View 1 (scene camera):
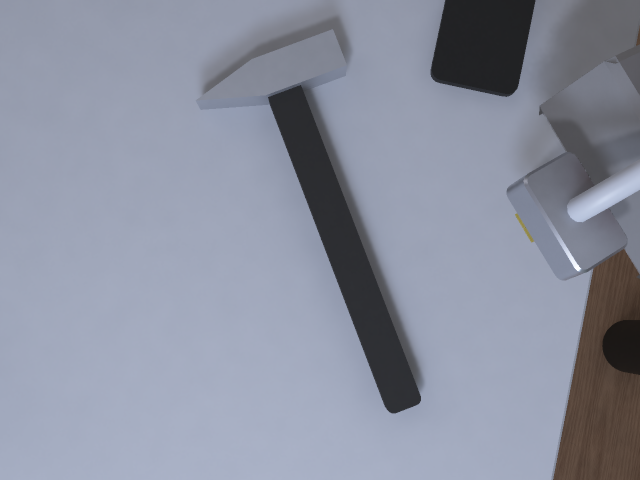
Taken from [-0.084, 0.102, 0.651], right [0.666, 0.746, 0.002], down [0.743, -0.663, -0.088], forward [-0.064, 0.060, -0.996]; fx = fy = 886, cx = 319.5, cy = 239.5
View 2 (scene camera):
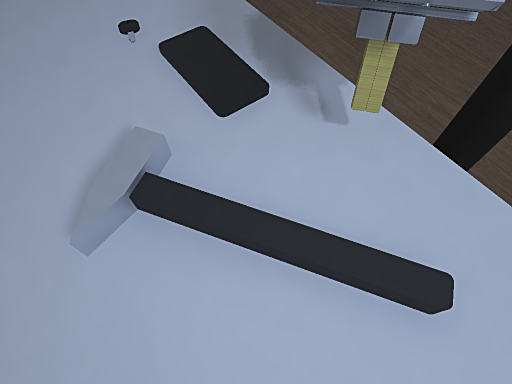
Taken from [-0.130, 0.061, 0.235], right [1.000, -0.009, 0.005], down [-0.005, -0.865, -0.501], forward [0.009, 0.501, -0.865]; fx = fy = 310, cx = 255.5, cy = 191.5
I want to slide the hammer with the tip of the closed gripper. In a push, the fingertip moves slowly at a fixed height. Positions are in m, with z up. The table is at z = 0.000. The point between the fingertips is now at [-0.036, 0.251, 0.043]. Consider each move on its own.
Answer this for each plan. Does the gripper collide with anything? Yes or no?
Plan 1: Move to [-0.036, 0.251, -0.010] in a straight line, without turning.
Yes
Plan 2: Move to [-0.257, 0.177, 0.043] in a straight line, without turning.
No
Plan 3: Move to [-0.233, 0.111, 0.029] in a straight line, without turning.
No
